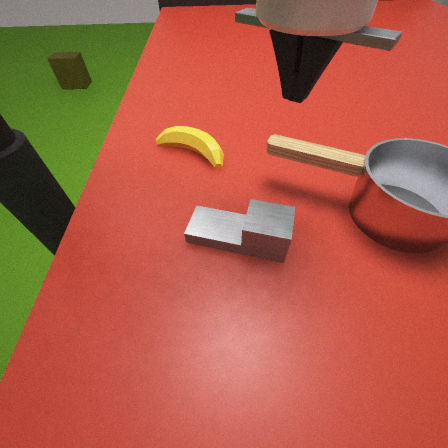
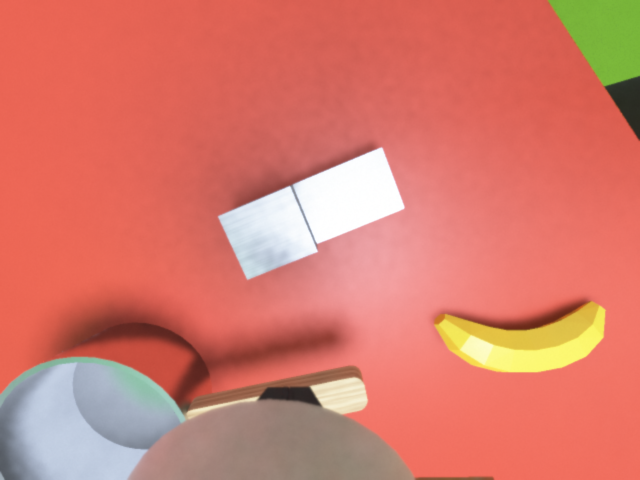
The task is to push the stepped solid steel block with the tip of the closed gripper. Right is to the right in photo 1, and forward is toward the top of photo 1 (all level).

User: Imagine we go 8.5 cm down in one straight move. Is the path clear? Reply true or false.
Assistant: true
